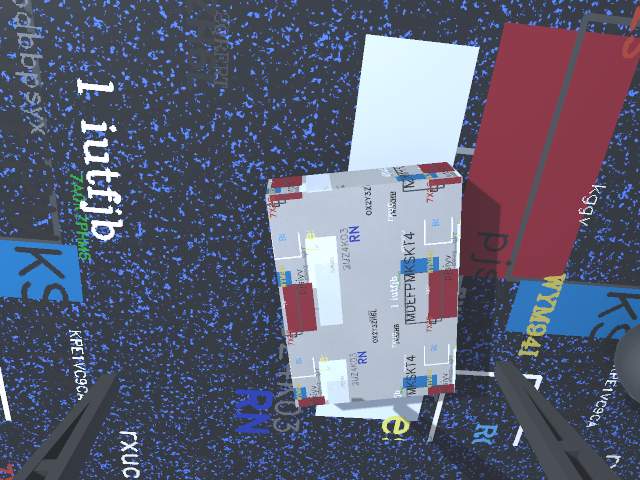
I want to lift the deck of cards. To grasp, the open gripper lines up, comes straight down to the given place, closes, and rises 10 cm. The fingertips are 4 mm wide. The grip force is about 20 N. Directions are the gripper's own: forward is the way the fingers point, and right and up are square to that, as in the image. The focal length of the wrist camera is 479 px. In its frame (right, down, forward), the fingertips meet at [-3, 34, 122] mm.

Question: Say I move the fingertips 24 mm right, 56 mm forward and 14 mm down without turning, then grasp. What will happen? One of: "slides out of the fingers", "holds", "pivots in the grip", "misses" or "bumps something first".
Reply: misses

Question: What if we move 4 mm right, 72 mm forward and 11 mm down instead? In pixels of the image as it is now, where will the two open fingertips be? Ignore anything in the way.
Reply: [194, 279] and [434, 272]

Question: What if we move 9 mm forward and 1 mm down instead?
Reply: [130, 361] and [482, 350]
